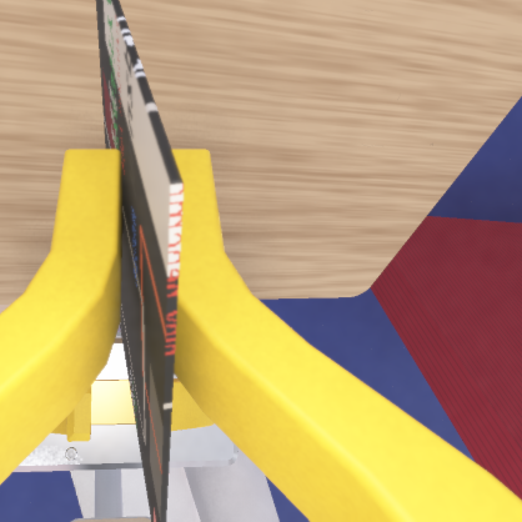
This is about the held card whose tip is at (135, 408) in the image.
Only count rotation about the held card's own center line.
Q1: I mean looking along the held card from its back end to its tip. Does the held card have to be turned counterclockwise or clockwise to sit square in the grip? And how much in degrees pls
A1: clockwise, 9.5°
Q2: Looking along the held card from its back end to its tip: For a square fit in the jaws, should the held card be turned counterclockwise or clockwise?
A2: clockwise
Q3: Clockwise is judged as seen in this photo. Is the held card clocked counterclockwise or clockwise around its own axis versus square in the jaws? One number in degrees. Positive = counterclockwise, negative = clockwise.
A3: 9.5
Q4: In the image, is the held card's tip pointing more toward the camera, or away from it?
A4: away
